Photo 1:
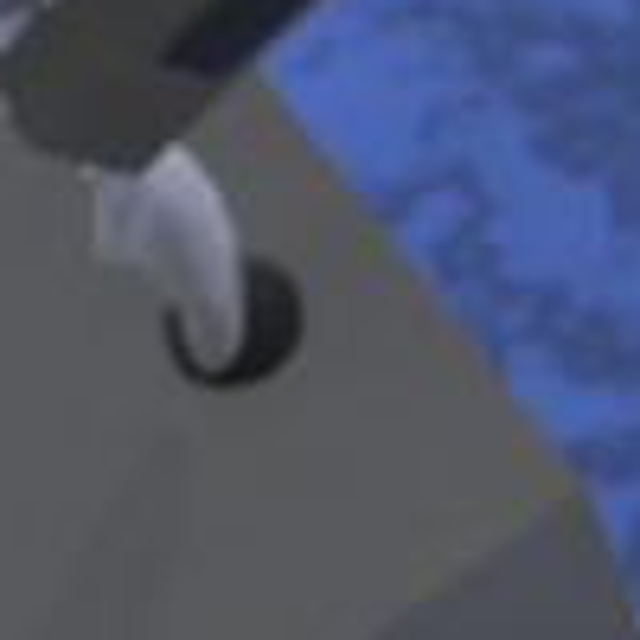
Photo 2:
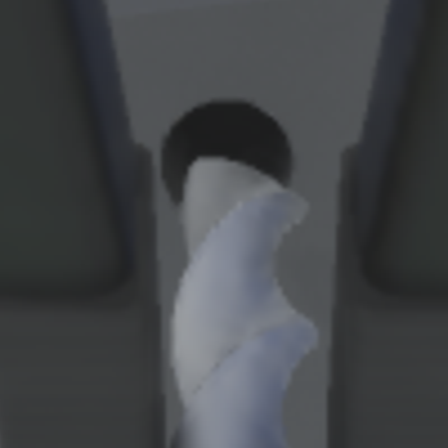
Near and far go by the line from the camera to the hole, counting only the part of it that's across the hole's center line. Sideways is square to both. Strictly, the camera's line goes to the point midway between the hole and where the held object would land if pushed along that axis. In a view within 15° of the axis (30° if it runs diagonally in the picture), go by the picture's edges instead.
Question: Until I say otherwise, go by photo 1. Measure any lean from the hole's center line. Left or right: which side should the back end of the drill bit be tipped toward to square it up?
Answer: Right

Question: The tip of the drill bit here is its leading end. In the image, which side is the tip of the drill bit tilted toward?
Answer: Right

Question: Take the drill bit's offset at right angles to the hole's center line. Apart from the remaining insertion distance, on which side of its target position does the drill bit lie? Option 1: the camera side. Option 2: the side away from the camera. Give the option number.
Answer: 1

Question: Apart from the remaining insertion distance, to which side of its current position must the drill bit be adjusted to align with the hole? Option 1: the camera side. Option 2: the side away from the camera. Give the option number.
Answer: 2

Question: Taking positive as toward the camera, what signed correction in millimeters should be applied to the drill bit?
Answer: -2 mm

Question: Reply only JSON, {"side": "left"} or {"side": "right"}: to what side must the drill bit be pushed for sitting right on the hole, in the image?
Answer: {"side": "right"}
